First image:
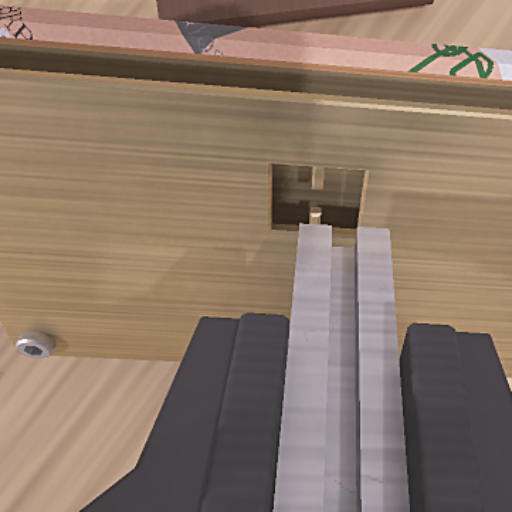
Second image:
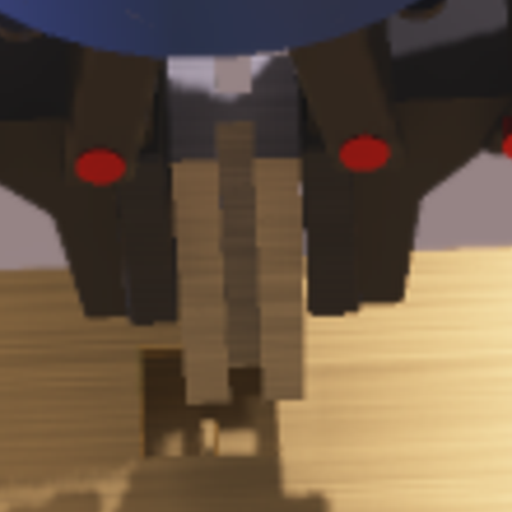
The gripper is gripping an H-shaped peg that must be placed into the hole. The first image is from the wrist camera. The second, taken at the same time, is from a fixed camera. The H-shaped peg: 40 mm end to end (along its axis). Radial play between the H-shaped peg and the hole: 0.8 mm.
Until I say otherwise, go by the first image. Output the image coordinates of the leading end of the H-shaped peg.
(341, 254)
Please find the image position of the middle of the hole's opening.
(316, 203)
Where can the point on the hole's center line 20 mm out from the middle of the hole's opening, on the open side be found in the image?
(307, 314)
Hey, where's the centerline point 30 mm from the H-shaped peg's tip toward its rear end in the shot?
(337, 489)
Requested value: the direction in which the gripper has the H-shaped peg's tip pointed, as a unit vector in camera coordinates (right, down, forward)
[-0.01, -0.67, 0.74]
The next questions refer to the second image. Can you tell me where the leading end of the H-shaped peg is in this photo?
(244, 352)
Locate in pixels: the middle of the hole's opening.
(208, 398)
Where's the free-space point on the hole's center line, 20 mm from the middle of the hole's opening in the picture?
(199, 279)
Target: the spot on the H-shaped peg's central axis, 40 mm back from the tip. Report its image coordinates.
(233, 108)
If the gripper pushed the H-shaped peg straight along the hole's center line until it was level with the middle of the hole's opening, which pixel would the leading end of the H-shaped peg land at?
(247, 405)
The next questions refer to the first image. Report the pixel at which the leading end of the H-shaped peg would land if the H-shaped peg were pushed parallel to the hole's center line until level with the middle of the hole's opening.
(342, 210)
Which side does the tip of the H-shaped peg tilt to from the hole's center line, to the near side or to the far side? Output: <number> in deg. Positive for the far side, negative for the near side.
-2
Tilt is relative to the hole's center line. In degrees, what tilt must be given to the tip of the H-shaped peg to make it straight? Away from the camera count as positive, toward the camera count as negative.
+2°
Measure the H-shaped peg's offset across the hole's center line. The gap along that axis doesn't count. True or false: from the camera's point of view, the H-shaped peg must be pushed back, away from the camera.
False
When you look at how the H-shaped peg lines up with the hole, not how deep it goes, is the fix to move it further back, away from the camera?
No
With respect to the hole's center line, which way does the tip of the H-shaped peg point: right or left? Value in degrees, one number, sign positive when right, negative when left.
0
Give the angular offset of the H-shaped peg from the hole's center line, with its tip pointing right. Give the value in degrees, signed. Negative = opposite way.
0
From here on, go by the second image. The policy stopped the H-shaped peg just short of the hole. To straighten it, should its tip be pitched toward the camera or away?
Its tip should be pitched toward the camera.
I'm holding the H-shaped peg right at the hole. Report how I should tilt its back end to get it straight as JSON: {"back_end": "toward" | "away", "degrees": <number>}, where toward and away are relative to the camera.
{"back_end": "away", "degrees": 2}
